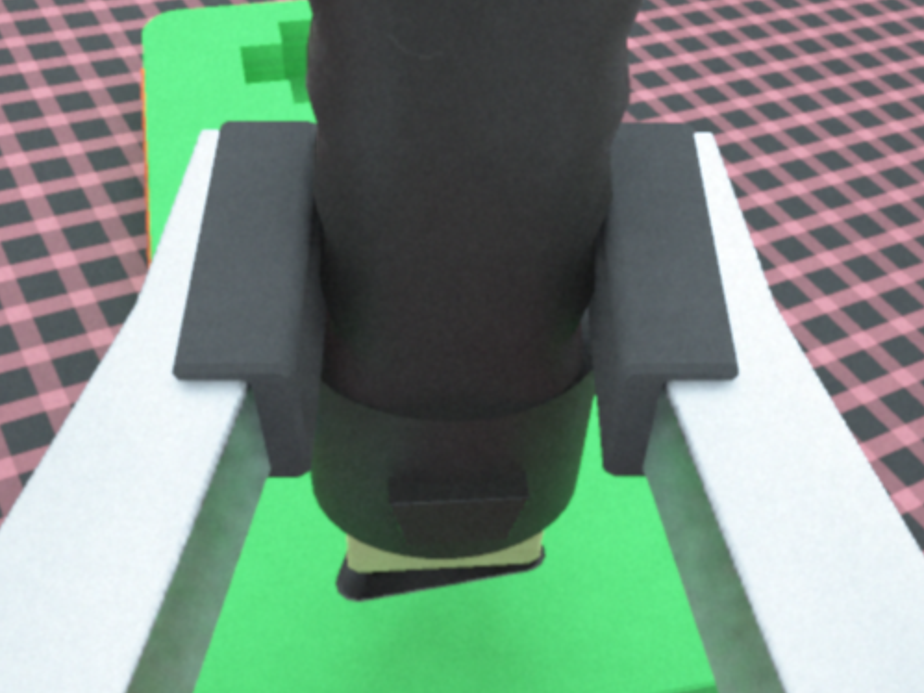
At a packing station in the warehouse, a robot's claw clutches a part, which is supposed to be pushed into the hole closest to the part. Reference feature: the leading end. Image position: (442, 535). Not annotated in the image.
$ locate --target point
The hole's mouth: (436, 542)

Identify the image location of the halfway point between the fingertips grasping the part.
(457, 181)

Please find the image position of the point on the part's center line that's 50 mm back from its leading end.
(461, 176)

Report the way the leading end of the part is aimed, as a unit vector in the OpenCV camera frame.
[-0.06, 0.68, 0.73]

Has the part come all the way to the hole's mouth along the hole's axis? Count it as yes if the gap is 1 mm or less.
no

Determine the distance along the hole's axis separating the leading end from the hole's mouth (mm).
7 mm

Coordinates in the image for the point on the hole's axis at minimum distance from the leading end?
(436, 503)

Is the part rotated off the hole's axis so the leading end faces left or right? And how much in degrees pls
left, 1°

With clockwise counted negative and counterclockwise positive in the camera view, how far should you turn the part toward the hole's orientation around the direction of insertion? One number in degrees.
+8°

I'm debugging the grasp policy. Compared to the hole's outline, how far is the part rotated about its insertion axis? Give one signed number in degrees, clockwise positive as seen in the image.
8°

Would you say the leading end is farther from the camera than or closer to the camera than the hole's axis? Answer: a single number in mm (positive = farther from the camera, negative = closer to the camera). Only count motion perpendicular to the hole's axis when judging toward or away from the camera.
-4

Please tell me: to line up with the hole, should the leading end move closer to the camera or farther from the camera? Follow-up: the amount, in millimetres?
farther, 4 mm

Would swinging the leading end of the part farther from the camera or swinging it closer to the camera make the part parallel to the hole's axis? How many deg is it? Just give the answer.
closer, 4°

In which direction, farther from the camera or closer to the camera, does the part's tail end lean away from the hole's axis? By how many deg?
closer, 4°

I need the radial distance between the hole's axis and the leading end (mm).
4 mm
